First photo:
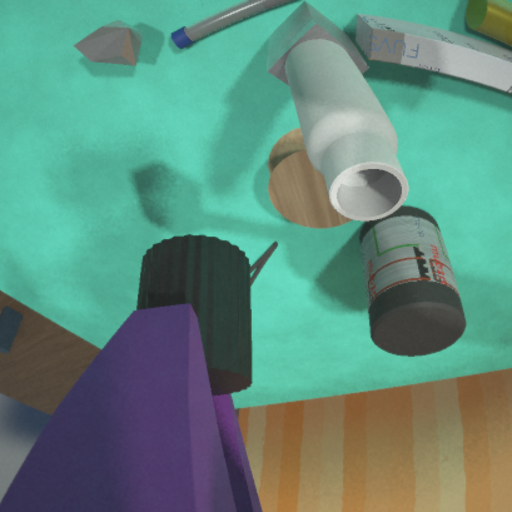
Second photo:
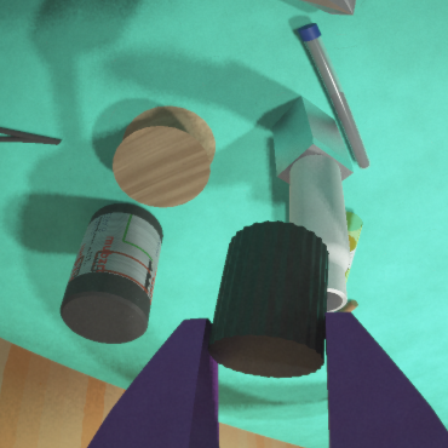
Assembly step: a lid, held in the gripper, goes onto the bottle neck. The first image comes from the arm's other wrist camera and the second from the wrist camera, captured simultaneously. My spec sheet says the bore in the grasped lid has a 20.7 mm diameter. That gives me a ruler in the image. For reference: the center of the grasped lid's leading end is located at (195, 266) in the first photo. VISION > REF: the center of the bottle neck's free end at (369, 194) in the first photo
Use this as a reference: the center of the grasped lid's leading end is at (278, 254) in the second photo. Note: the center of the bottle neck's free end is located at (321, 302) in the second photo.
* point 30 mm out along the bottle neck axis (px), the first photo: (400, 305)
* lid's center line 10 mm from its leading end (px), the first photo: (194, 302)
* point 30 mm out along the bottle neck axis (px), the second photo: (325, 378)
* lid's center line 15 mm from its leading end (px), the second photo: (272, 303)
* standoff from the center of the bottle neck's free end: 9.3 mm
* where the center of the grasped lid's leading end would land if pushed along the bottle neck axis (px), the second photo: (279, 228)
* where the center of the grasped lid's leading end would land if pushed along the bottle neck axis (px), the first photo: (197, 238)

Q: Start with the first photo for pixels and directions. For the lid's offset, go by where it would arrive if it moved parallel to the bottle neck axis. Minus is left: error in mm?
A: -42.8 mm

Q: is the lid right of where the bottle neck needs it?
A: no

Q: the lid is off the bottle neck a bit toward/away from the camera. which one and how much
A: away, 10.7 mm

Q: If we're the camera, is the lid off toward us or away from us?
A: away from us

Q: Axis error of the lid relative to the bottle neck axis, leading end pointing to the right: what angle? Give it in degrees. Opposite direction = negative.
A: 1

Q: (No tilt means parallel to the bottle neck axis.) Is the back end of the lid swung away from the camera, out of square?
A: Yes
